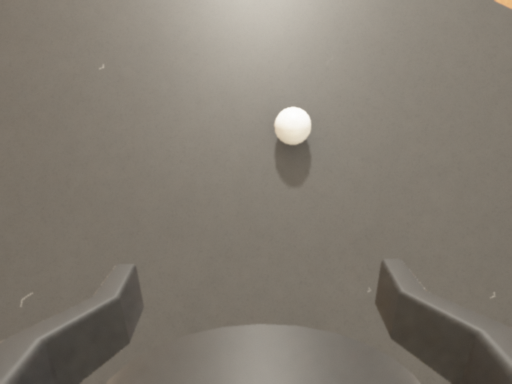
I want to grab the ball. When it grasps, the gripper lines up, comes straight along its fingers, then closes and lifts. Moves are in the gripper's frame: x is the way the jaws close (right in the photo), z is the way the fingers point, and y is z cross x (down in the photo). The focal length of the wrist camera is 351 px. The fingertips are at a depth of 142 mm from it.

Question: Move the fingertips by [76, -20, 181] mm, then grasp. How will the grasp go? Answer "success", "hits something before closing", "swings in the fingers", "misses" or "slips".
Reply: hits something before closing

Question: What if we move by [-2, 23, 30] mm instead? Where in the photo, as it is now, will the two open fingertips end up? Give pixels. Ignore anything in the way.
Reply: [160, 284] and [349, 280]

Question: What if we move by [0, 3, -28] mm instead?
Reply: [117, 350] and [403, 345]

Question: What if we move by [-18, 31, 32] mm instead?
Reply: [132, 295] and [316, 291]

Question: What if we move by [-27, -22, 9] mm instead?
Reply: [70, 229] and [310, 225]
